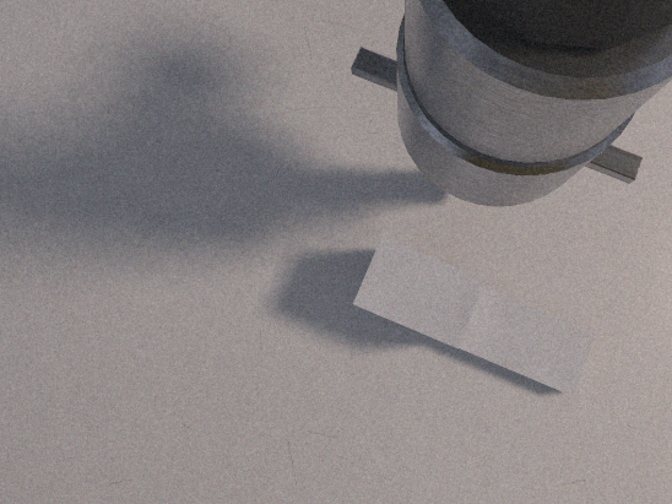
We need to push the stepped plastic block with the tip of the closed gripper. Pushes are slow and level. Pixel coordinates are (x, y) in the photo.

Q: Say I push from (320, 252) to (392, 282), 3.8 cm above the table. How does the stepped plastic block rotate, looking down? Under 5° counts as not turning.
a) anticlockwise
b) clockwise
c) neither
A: c
